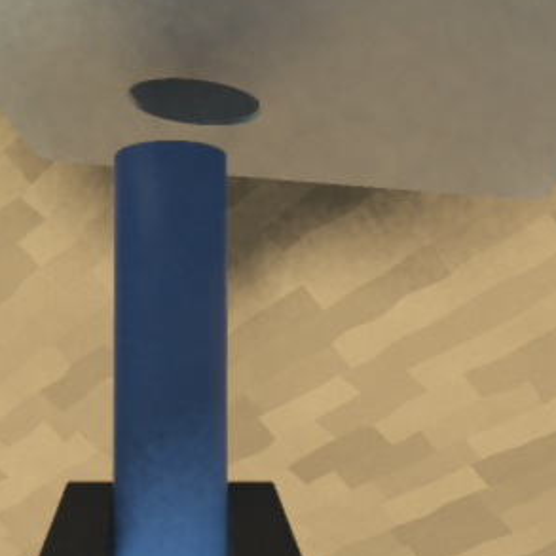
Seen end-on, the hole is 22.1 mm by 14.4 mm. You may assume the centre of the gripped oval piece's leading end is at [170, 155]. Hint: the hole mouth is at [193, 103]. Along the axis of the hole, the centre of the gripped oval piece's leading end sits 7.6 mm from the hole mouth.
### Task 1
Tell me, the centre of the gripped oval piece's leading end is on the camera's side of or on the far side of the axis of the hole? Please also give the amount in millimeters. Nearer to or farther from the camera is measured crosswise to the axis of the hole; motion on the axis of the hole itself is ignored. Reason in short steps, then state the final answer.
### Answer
Tip at [170, 155], hole at [193, 103]
Gap along the axis ≈ 7.6 mm
Pushed straight in, it lands at [178, 111]
Its miss has a component of 11.3 px away from the camera
Scale that way ≈ 2.72 px/mm
Offset = 11.3 / 2.72 = 4.2 mm
So: far side, 4.2 mm
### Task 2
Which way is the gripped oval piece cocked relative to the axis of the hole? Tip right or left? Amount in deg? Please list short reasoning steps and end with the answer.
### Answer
Tip at [170, 155]
50 mm back along its center line: [170, 444]
If it were straight, that would be at [120, 441]
The difference has a component of 49.5 px right
At about 5.88 px/mm, that's 49.5 / 5.88 = 8.4 mm
Its tail end leans asin(8.4 / 50) = 10° that way, so its tip points left
So: left, 10 degrees
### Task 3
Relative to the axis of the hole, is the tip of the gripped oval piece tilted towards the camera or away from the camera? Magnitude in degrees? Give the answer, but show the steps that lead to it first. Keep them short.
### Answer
If it were straight, the gripped oval piece would be seen about 68° from end-on
It's seen about 65° from end-on
Its tail end leans 68 - 65 = 3° towards the camera, so its tip points away from the camera
So: away, 3 degrees
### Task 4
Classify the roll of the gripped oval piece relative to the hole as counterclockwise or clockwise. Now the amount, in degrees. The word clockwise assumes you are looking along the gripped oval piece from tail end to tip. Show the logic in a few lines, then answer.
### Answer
Across its tip, its midline runs from [114, 155] to [226, 154]
Matched to the hole, that would run from [116, 160] to [225, 149]
So it's rolled about 12° clockwise
So: clockwise, 12 degrees
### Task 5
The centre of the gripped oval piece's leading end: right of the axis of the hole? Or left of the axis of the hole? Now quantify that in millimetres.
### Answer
left, 2.4 mm
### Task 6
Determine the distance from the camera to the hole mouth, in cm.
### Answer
16.2 cm
